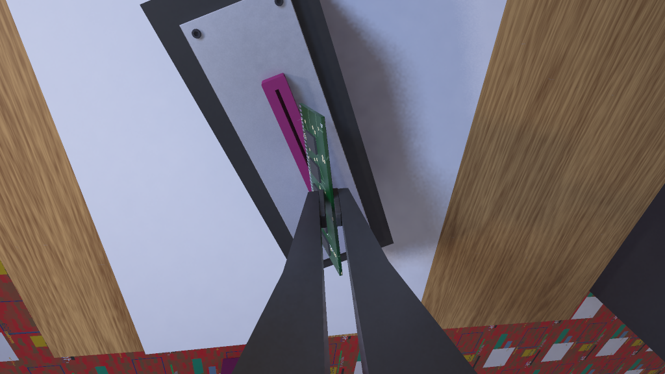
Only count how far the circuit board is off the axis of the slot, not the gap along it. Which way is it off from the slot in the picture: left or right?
Right

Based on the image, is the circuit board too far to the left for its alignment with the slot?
No

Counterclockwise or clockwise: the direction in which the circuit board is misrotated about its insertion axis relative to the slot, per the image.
clockwise

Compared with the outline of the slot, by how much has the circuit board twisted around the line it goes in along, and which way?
Clockwise, 14°.

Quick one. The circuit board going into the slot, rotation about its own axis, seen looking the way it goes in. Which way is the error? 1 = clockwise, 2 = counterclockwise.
1

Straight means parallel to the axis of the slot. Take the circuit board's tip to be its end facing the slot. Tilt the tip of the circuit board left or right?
Right

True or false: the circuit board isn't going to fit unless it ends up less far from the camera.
True

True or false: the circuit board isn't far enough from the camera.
False

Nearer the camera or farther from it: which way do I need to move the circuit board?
Nearer the camera.

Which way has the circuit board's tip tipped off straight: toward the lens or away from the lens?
Away from the lens, by 6°.

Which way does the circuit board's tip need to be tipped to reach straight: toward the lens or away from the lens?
Toward the lens, by 6°.
